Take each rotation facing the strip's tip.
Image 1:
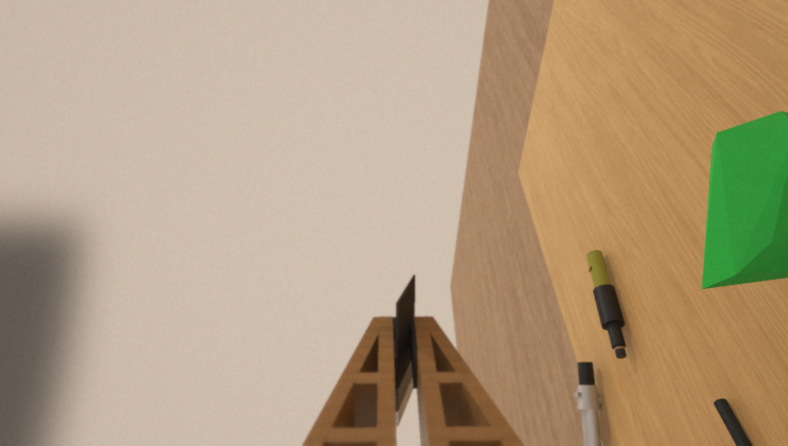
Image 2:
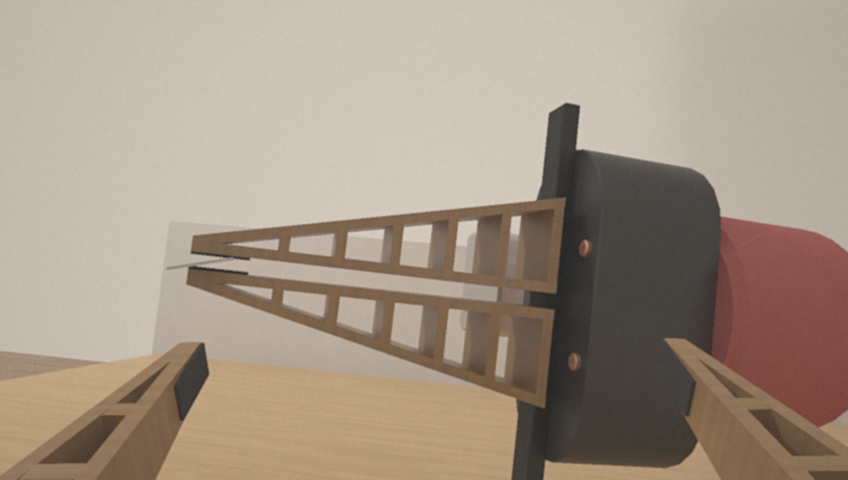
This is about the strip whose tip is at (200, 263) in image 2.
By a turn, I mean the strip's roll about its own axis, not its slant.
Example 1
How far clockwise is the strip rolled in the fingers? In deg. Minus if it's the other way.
-16
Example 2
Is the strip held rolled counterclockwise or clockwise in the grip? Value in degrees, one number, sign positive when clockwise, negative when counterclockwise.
-16
